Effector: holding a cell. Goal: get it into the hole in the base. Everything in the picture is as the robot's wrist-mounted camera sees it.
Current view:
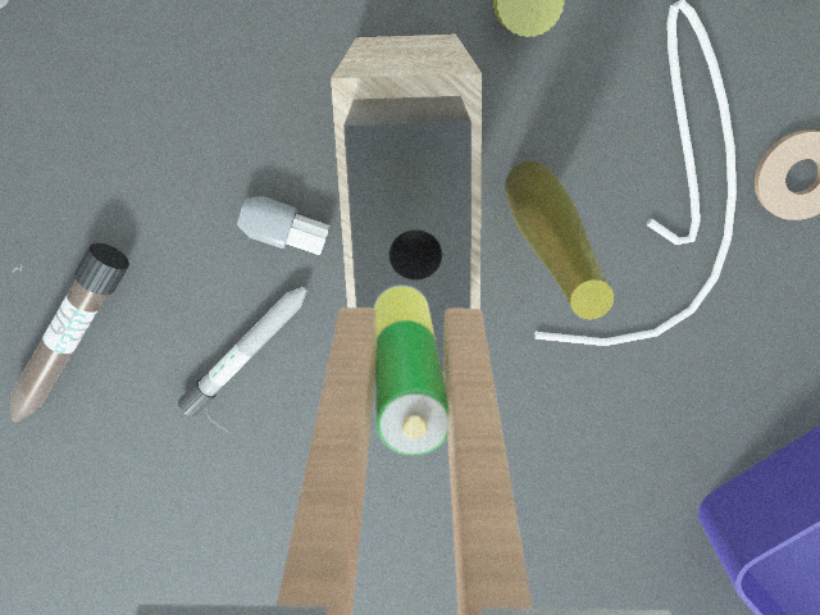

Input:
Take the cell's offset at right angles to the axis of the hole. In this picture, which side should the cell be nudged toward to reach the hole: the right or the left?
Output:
It should be nudged toward the right.
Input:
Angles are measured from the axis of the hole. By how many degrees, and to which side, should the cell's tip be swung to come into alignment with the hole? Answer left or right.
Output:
3 degrees, right
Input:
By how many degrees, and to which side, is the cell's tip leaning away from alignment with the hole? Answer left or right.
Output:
3 degrees, left
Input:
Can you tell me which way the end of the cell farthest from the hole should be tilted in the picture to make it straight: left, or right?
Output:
Left
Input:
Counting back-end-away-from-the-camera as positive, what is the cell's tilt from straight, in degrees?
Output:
-3 degrees
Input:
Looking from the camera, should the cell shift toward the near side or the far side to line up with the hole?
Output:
Far side
